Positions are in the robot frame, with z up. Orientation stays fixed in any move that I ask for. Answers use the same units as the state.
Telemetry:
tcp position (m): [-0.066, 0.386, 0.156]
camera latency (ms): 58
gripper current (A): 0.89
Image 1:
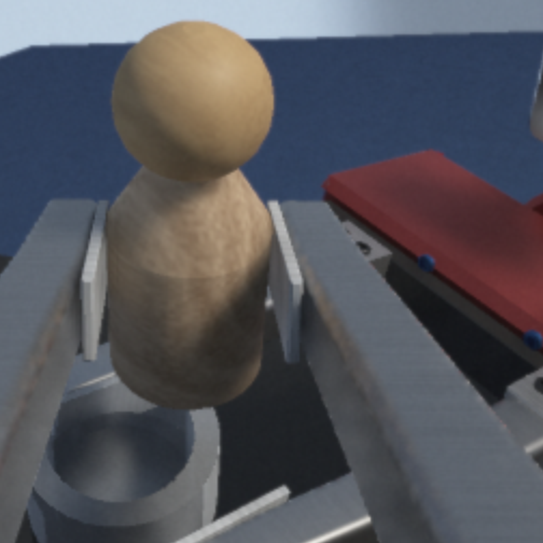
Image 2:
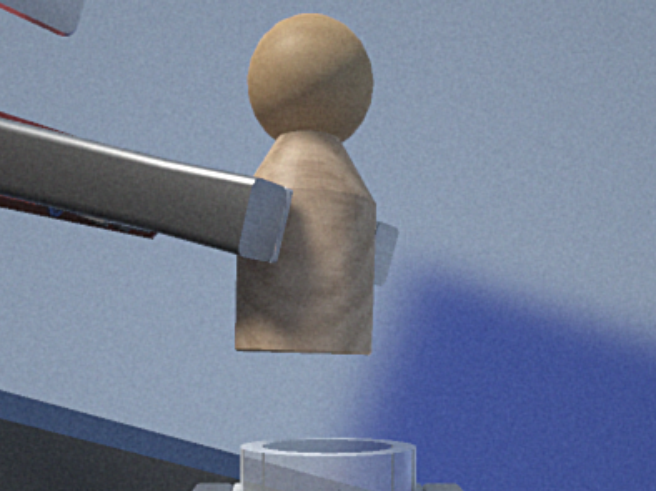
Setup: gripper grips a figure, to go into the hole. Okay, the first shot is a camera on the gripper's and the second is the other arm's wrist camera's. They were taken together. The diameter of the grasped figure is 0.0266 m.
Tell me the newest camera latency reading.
58 ms

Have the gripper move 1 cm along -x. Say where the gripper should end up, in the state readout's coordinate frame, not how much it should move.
[-0.076, 0.386, 0.156]
